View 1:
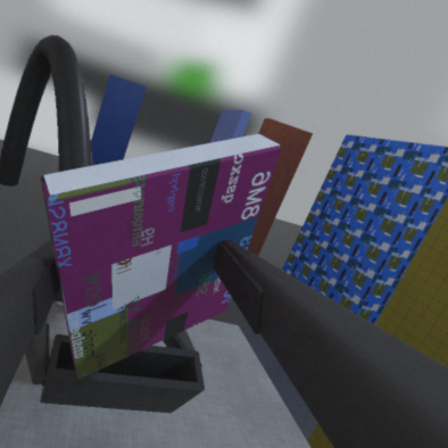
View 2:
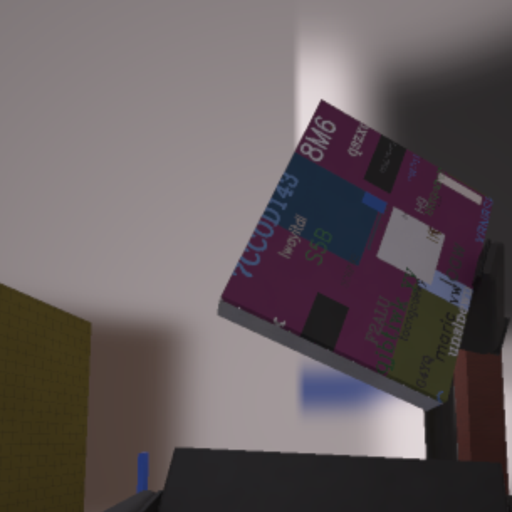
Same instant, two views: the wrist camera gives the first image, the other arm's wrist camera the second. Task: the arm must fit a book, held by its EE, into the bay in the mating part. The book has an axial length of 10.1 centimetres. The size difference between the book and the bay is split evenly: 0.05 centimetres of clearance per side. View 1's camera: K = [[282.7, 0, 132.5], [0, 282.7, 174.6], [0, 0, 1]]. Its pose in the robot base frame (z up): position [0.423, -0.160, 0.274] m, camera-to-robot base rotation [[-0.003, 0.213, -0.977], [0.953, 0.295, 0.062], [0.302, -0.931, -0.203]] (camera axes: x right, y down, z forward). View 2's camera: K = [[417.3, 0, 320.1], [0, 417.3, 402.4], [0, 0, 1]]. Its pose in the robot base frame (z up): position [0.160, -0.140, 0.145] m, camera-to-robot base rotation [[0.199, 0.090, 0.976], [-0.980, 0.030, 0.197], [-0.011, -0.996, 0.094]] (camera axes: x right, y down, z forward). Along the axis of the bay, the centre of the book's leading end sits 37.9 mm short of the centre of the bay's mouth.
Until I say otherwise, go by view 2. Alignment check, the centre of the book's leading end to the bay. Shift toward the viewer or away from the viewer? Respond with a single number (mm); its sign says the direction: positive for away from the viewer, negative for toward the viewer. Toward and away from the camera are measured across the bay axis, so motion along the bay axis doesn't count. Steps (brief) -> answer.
View 2: leading end at (333, 360), bay at (333, 468)
View 1: leading end at (154, 331), bay at (130, 362)
Let g be the gap along the axis, d the offset away from view 2's camera, and s the offset to the right in view 2
s ≈ -2.5 mm
In view 2 it looks 36.2 mm out along the axis: 0.93 g - 0.36 d = 36.2
In view 1 it looks 0.3 mm across the axis (right is positive): 0.67 d - 0.74 s = 0.3
Solving: g = 38.0 mm, d = -2.3 mm
Answer: +2.3
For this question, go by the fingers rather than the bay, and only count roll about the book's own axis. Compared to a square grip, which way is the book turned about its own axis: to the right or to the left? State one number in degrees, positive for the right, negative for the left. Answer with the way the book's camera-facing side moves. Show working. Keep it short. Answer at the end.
Across its leading end, its midline runs from (219, 308) to (435, 408)
Square in the fingers, that would run from (224, 333) to (454, 390)
So it's rolled about 23° to the right
Answer: +23
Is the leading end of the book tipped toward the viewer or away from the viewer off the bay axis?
Away
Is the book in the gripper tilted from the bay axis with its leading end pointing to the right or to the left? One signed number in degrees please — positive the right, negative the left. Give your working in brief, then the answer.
Leading end at (333, 360)
50 mm back along its center line: (372, 251)
If it were straight, that would be at (340, 259)
The difference has a component of 30.7 px to the right
At about 2.56 px/mm, that's 30.7 / 2.56 = 12.0 mm
Its rear end leans asin(12.0 / 50) = 14° that way, so its leading end points to the left
Answer: -14
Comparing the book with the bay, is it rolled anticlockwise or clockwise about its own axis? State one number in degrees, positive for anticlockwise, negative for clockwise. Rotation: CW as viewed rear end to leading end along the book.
+23
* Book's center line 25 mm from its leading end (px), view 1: (157, 301)
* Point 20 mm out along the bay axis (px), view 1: (139, 349)
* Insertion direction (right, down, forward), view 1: [-0.27, 0.75, 0.60]
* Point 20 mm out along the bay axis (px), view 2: (337, 410)
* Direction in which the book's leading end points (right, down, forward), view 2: [-0.31, 0.88, -0.37]
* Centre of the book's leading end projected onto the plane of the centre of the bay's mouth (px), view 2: (325, 465)
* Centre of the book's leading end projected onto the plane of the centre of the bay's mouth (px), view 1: (133, 358)
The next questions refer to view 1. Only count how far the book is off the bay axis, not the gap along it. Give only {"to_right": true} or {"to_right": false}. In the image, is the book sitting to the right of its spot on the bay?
{"to_right": true}
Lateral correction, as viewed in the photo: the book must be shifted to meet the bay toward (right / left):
Left
